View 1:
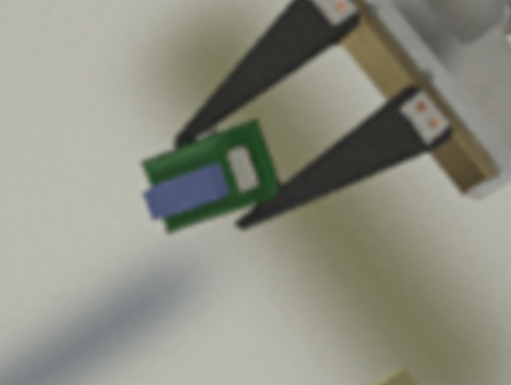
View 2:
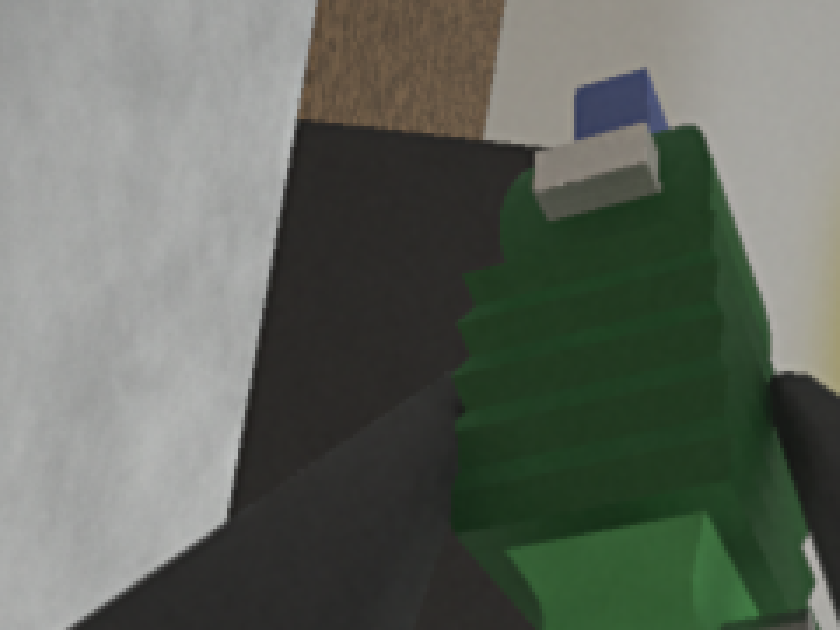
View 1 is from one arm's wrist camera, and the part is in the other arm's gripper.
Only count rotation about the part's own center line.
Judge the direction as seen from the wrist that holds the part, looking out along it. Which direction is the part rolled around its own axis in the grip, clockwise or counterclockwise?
counterclockwise
